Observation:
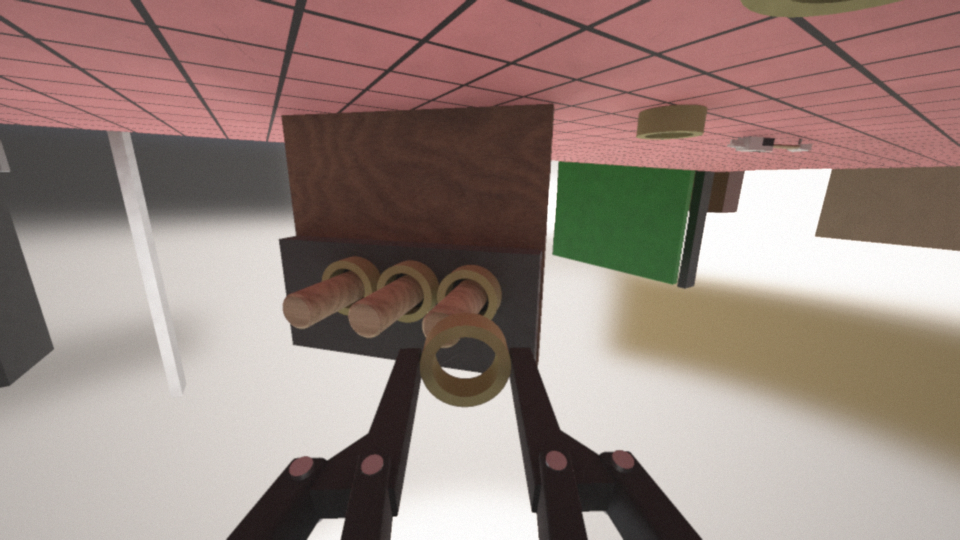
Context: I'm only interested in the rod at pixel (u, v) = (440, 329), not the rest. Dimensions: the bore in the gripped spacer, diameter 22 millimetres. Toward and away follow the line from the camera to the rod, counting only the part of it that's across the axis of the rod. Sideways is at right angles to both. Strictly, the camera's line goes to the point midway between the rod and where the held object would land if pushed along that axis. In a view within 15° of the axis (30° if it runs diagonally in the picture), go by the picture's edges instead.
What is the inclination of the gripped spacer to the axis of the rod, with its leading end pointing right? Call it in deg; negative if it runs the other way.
-14
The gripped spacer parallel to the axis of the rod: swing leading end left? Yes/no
no
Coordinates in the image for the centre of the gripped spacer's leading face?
[465, 351]
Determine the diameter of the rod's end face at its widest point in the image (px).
36 px
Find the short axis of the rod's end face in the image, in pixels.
31 px
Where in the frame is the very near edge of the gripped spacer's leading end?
[488, 318]
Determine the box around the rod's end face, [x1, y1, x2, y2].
[423, 312, 457, 346]
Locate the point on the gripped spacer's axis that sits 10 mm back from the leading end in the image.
[465, 365]
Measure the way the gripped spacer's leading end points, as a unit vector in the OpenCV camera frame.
[-0.04, -0.25, 0.97]
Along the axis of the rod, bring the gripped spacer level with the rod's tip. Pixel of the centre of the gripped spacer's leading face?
[469, 344]
